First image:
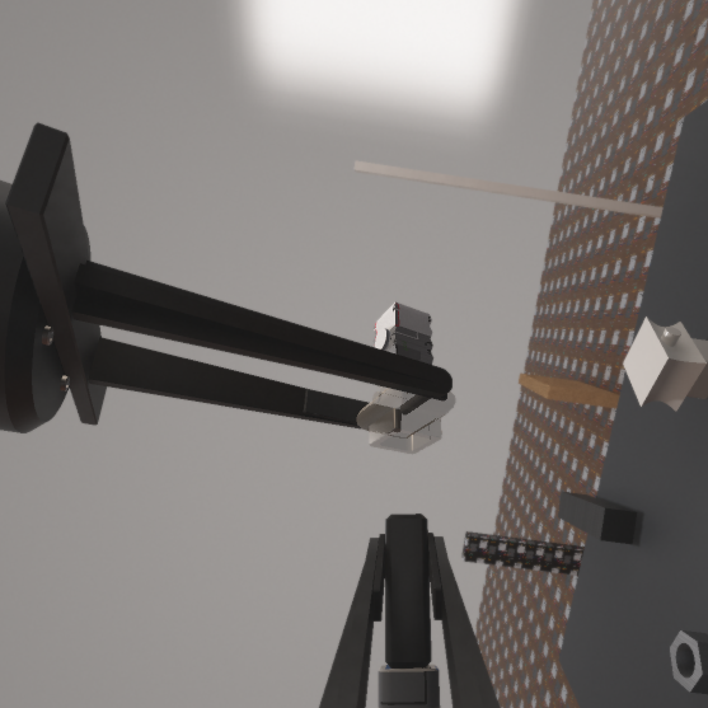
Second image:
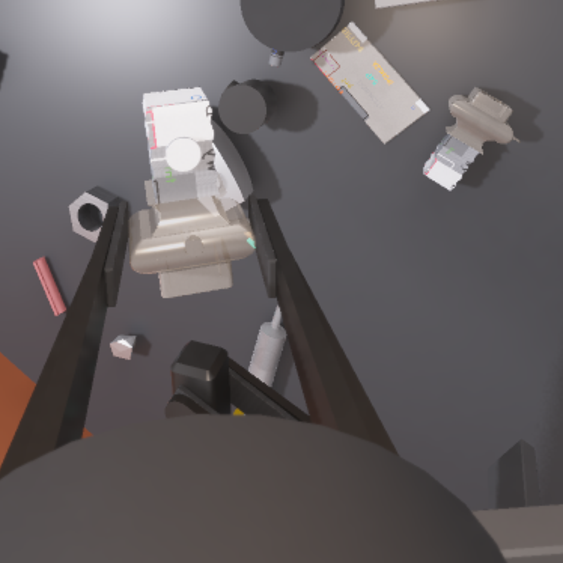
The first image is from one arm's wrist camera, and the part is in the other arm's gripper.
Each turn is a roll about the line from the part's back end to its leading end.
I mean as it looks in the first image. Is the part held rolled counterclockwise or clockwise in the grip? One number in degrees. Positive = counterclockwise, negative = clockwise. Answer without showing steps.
-6

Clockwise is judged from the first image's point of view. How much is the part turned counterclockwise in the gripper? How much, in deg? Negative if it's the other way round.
-6

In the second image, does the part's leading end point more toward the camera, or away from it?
Away

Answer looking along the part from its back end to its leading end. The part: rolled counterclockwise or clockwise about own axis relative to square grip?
Counterclockwise

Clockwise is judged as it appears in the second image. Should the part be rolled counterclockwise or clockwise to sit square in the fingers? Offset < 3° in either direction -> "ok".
Clockwise
